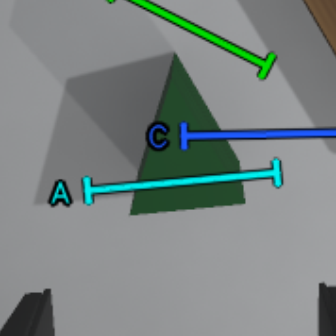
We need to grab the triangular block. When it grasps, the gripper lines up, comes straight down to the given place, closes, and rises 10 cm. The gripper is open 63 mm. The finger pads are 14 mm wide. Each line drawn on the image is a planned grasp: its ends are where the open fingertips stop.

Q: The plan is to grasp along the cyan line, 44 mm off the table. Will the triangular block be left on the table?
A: Yes.
